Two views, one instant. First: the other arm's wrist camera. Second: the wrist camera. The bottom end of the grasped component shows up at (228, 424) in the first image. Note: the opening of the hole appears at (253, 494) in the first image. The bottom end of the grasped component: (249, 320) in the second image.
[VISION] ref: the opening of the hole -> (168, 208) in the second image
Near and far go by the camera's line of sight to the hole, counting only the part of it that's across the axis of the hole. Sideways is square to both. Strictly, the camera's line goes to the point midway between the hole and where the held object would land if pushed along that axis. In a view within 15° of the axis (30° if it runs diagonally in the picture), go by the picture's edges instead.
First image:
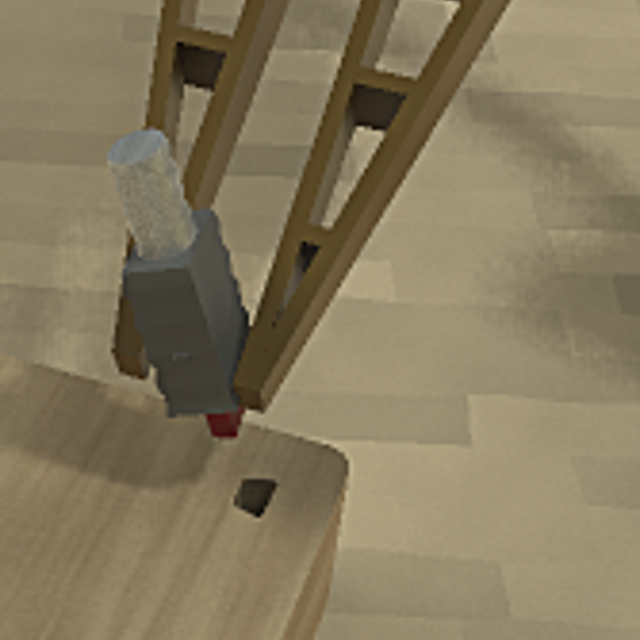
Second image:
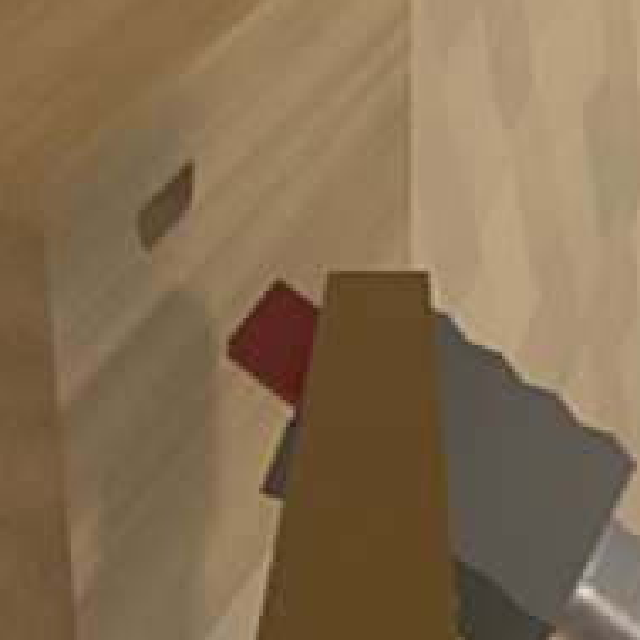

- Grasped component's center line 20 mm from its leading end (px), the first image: (186, 300)
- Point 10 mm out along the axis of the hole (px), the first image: (260, 438)
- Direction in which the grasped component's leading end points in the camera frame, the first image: [0.27, 0.81, 0.51]
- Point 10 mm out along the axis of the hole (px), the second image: (276, 252)
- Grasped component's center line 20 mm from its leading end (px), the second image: (472, 490)
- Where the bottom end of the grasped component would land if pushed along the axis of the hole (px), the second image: (154, 279)
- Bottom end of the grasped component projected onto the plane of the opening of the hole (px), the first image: (223, 473)

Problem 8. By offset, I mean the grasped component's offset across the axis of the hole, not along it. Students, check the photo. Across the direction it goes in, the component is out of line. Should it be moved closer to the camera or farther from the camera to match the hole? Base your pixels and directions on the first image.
Closer

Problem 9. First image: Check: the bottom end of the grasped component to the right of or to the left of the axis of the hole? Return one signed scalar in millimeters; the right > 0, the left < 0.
-4.3

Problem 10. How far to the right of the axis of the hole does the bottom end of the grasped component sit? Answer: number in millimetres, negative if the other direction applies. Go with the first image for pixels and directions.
-4.3

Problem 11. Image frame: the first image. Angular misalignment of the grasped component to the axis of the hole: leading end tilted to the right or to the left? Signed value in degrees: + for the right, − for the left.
20

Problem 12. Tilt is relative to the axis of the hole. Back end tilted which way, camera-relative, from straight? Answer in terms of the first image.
Away from the camera.

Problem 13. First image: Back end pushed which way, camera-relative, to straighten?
Toward the camera.

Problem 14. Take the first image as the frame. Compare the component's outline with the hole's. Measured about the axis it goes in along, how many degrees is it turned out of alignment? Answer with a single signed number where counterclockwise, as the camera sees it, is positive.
+6 degrees

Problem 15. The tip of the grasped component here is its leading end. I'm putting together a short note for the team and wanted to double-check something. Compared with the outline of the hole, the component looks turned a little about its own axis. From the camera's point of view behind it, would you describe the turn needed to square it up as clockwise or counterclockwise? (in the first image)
Clockwise
